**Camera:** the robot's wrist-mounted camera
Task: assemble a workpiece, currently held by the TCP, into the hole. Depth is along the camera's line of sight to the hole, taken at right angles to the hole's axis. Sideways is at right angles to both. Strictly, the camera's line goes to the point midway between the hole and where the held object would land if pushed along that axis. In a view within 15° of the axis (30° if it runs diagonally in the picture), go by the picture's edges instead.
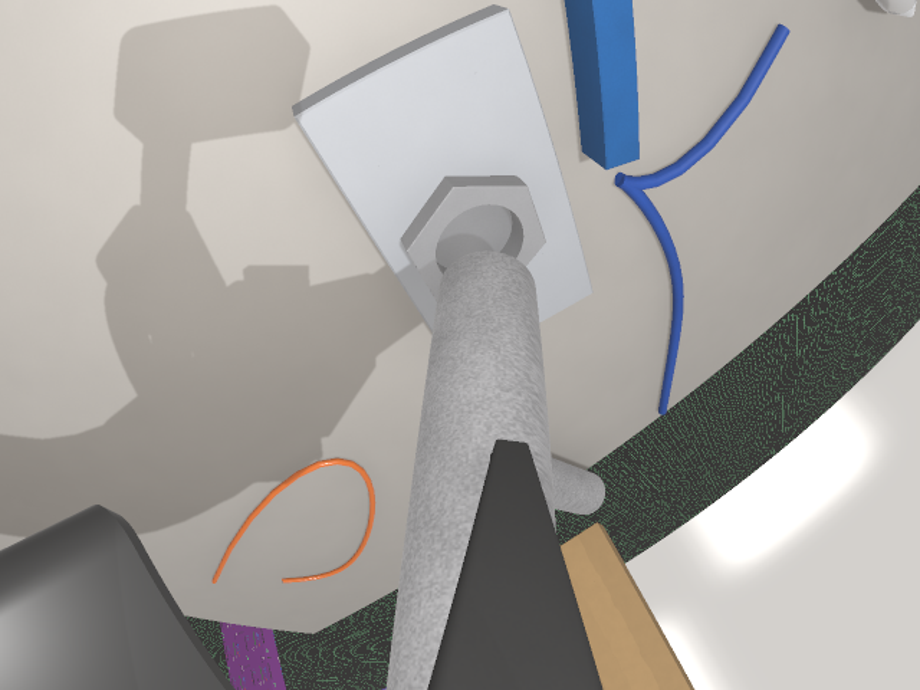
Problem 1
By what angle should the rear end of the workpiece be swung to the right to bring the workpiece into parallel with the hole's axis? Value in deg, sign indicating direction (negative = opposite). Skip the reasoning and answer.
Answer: 19
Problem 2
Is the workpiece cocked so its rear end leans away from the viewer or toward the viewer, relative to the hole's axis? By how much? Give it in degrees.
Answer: 14 degrees toward
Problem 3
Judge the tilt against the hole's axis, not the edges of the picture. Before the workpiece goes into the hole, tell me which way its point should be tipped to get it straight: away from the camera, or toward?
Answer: Toward
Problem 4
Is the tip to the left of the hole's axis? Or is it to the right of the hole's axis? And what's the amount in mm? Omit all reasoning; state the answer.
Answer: 7.3 mm left
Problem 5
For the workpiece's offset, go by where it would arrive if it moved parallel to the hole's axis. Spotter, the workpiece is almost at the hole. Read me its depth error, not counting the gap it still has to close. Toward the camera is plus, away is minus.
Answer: -6.8 mm
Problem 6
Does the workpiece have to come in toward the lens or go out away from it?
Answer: in
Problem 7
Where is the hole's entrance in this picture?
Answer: [480, 246]
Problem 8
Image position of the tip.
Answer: [487, 292]
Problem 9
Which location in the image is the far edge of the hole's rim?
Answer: [499, 275]
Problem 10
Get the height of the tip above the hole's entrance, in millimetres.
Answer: 14.6
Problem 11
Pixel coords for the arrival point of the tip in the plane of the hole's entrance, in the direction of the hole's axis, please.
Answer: [472, 269]
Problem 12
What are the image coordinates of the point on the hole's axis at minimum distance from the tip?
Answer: [496, 268]
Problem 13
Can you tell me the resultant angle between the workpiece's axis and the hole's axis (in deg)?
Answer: 23
